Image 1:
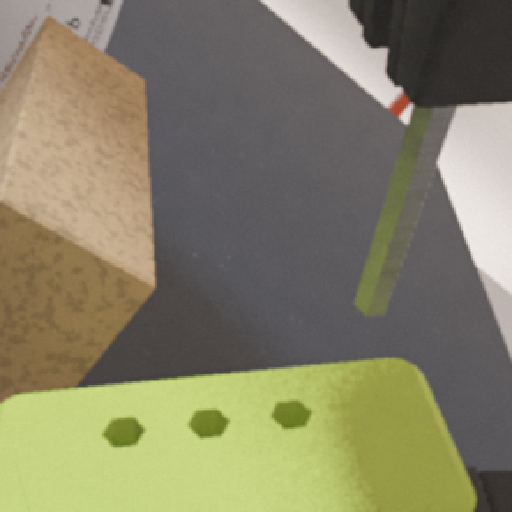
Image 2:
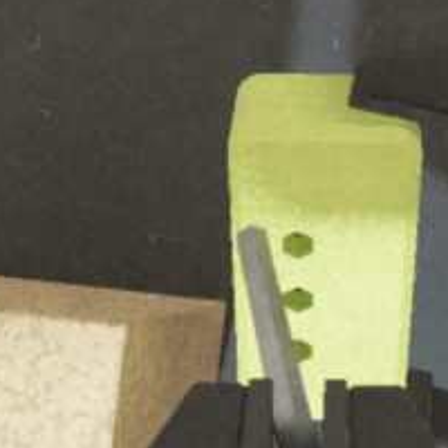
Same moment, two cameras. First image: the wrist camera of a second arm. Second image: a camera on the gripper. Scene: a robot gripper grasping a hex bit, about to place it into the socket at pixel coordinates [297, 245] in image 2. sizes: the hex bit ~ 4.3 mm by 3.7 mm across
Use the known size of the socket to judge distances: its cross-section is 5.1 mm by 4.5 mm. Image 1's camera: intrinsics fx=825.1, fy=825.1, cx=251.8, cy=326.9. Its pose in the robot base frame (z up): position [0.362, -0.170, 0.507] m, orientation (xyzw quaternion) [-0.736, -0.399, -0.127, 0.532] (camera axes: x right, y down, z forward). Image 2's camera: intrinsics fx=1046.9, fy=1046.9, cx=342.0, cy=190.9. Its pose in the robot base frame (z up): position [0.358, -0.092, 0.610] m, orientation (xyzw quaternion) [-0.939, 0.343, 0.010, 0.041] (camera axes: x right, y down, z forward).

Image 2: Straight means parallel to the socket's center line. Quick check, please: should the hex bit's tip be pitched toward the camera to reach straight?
Yes

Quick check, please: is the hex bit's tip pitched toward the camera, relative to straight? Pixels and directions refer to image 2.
No

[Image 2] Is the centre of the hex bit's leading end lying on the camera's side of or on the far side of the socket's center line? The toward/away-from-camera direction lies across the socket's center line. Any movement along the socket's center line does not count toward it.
camera's side

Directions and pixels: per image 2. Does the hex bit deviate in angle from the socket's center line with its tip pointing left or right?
left

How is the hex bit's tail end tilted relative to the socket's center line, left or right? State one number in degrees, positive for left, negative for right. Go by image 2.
-11
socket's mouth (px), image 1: (291, 413)
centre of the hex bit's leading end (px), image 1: (371, 304)
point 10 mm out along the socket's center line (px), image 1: (296, 353)
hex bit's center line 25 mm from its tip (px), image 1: (425, 137)
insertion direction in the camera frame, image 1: [-0.02, 0.74, 0.67]
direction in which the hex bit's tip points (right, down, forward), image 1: [-0.09, 0.60, 0.79]
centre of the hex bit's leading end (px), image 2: (251, 236)
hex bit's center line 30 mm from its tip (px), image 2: (287, 399)
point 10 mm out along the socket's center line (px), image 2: (295, 290)
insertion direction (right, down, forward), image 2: [0.00, -0.56, 0.83]
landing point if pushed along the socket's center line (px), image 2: (257, 186)
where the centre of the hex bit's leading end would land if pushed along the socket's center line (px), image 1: (360, 374)
